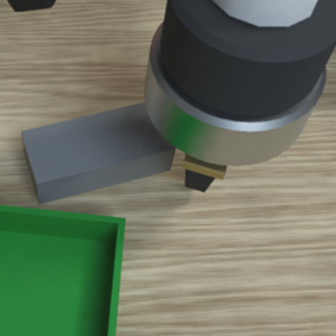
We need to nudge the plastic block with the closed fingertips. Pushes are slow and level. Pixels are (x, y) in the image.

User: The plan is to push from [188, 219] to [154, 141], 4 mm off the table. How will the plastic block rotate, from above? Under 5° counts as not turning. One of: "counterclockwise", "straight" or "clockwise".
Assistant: counterclockwise
